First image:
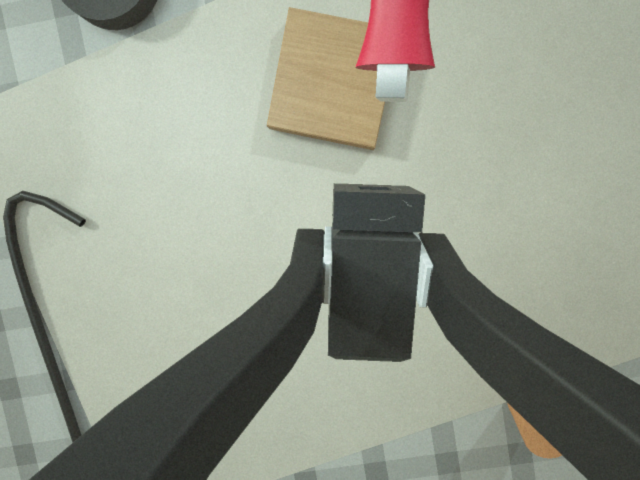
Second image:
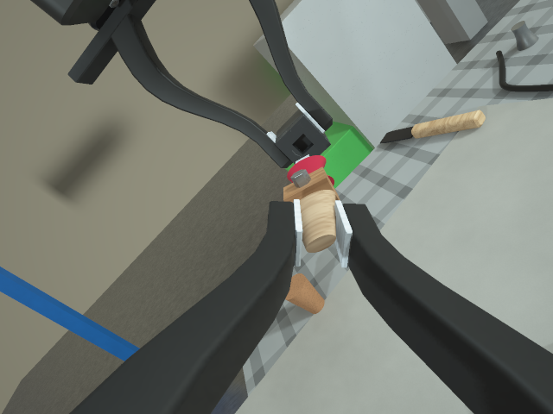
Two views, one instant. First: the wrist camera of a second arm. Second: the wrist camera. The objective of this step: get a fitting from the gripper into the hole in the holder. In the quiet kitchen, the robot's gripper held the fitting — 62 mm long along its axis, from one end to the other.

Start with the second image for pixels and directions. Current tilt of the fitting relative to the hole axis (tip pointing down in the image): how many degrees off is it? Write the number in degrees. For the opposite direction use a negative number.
-1.5
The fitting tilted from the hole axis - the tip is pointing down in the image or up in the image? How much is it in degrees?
Up, 1.5°
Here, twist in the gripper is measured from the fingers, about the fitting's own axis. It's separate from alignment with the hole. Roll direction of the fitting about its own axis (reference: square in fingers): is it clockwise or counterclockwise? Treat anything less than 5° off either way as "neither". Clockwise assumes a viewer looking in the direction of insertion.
Counterclockwise
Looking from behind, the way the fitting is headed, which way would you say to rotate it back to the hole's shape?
Counterclockwise.
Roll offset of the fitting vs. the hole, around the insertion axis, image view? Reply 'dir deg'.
cw 15.3
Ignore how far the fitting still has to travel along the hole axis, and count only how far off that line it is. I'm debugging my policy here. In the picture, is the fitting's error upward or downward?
Downward
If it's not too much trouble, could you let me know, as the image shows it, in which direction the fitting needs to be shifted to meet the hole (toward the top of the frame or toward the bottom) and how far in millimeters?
Toward the top of the frame, 4 mm
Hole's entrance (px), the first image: (375, 188)
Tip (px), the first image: (391, 100)
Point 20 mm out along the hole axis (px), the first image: (381, 82)
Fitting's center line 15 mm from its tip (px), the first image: (398, 18)
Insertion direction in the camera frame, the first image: [-0.03, 0.97, 0.22]
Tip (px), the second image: (305, 164)
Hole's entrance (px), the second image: (303, 144)
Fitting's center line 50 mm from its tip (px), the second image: (316, 220)
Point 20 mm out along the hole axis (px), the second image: (305, 155)
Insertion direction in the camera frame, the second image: [0.02, -0.36, 0.93]
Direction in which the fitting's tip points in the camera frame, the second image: [0.02, -0.39, 0.92]
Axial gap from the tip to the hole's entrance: 17 mm
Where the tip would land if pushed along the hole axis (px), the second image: (303, 153)
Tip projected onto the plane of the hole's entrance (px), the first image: (385, 187)
